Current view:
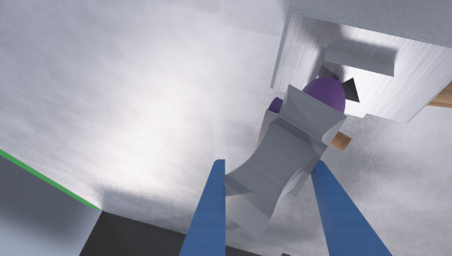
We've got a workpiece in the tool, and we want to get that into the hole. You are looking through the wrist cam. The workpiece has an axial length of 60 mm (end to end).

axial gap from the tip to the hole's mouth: 1.0 mm
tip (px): (337,85)
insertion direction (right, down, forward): [0.30, -0.82, 0.49]
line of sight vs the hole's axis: 49°
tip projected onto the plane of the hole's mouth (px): (337,83)
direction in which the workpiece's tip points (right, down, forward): [0.61, -0.62, 0.50]

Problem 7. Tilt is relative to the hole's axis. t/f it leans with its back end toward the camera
true

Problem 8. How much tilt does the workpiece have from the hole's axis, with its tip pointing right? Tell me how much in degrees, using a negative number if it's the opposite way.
18

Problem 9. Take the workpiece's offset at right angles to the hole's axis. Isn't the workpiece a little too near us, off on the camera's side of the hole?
Yes
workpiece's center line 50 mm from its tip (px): (264,182)
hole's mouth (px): (344,91)
